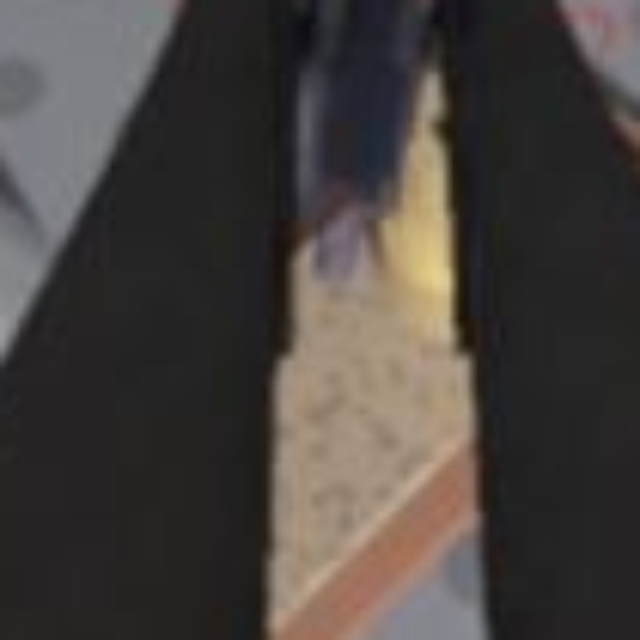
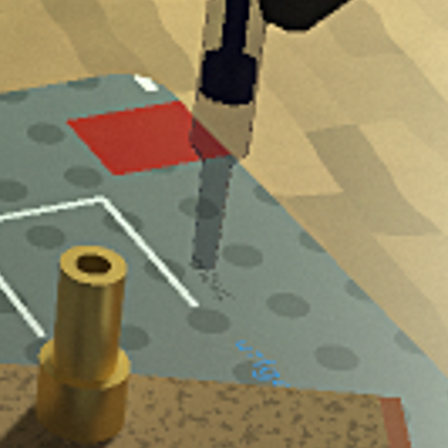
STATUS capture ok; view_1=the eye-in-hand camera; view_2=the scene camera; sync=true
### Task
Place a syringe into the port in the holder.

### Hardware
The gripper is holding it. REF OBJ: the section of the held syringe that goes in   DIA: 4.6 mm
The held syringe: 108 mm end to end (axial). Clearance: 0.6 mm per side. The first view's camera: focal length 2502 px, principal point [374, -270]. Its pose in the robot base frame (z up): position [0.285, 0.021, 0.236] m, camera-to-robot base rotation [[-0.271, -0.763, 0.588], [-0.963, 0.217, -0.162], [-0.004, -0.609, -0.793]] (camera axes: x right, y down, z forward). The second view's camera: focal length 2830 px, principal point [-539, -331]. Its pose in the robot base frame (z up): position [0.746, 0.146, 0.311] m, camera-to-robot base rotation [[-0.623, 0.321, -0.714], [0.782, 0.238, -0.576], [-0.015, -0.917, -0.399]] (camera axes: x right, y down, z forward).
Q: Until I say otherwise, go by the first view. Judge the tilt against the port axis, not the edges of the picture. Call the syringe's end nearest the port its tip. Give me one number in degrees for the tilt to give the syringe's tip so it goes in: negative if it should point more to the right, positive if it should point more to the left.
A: -4°
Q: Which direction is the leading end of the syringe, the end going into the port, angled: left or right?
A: left
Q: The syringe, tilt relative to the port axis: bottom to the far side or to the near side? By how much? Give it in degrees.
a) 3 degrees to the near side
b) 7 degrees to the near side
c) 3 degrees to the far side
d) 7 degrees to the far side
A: d
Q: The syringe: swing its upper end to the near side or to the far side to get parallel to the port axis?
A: Far side
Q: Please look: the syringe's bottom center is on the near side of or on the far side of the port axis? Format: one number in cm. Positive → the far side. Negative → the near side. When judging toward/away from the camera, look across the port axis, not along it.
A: -1.39
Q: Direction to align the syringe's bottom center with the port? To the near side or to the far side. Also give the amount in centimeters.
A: Far side, 1.39 cm
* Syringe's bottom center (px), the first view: [336, 263]
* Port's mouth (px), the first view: [461, 122]
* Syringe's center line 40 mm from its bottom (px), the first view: [362, 80]
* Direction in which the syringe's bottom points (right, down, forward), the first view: [-0.06, 0.51, 0.86]
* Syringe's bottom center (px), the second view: [203, 264]
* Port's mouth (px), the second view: [93, 264]
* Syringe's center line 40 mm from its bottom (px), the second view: [233, 35]
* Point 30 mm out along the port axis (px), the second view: [107, 105]
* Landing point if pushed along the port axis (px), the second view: [203, 266]
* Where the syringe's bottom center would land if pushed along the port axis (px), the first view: [336, 265]
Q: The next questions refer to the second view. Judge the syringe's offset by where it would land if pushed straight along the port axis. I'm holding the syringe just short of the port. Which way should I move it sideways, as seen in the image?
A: Left.
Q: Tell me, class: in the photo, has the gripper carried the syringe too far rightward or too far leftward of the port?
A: It has carried it too far rightward.
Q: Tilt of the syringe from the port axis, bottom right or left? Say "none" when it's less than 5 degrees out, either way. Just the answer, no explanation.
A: none
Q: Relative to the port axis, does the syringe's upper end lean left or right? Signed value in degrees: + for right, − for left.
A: 1
